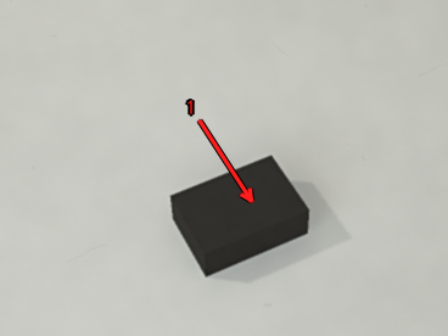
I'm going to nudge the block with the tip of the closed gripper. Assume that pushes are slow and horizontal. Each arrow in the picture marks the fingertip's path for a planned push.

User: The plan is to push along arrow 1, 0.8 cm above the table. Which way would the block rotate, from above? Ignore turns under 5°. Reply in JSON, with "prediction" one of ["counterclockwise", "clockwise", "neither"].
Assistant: {"prediction": "clockwise"}
